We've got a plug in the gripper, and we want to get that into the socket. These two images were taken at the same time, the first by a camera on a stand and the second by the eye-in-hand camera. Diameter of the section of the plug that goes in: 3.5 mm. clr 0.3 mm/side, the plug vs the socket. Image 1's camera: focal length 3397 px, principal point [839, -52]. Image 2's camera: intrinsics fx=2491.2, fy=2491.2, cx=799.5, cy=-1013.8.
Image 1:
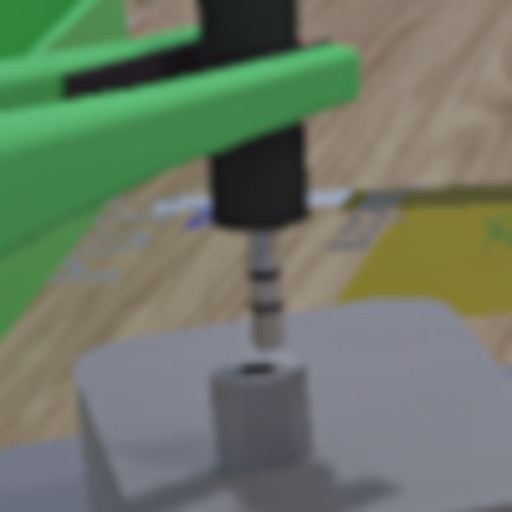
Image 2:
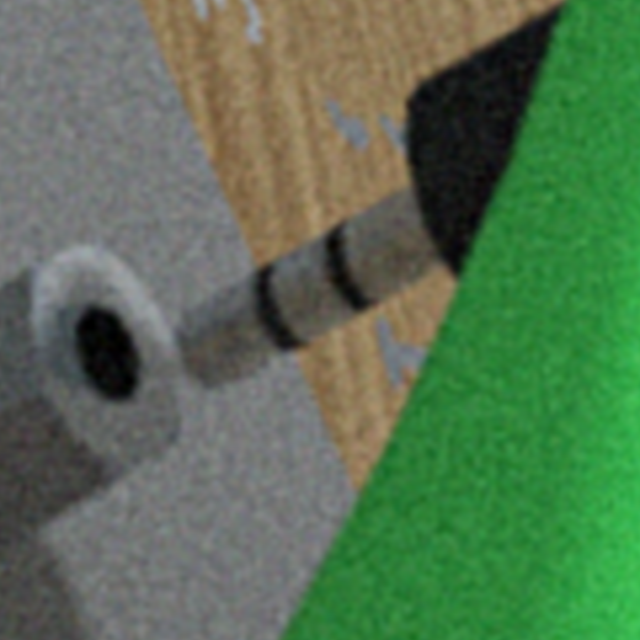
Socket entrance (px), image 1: [256, 369]
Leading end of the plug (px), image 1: [269, 346]
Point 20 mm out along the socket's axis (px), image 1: [237, 183]
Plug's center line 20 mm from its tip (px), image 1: [257, 161]
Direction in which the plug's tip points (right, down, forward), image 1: [0.02, 0.97, 0.24]
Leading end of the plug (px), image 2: [194, 355]
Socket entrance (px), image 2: [107, 353]
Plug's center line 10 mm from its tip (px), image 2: [393, 244]
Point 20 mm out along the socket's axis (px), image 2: [492, 105]
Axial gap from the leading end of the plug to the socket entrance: 2.8 mm
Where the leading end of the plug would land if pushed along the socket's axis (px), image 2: [141, 389]
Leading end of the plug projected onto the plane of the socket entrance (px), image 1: [271, 372]

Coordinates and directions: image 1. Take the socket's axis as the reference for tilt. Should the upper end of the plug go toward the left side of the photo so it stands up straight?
Yes

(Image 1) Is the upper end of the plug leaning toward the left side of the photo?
No

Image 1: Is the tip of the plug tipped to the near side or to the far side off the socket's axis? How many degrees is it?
Far side, 3°

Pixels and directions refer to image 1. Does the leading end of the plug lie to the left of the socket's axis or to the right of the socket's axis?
Right

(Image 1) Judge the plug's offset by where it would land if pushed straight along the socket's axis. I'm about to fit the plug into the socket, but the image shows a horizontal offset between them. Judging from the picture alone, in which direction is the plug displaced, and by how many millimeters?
Right, 1.5 mm.

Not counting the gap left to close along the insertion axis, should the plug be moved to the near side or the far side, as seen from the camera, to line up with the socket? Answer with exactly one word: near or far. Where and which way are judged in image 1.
far

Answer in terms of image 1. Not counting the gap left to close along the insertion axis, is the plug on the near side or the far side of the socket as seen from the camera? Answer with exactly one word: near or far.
near
